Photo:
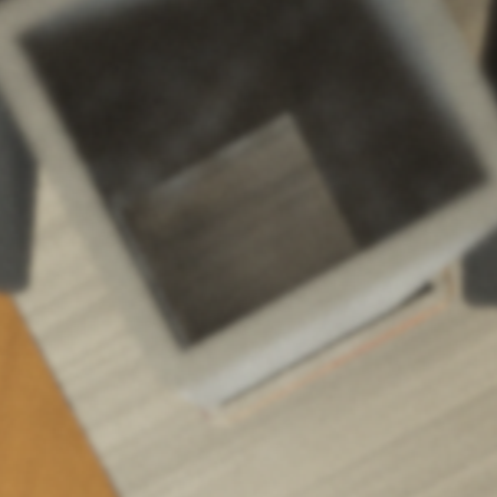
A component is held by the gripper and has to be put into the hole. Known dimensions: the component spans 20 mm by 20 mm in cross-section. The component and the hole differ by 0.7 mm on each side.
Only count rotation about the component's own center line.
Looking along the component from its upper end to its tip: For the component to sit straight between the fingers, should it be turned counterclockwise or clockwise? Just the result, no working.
Clockwise
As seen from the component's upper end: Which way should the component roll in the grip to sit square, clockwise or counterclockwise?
Clockwise
